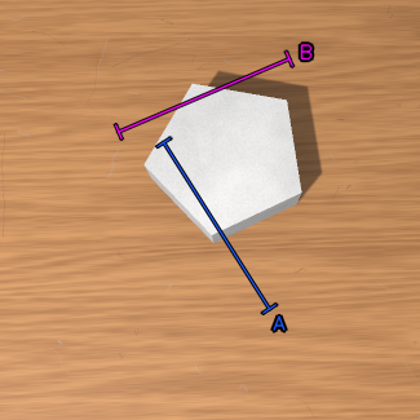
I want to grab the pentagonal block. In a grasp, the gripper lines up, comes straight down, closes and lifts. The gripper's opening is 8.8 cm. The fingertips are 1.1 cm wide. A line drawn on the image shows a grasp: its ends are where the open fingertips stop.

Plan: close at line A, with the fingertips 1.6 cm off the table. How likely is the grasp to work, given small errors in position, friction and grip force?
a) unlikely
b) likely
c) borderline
a
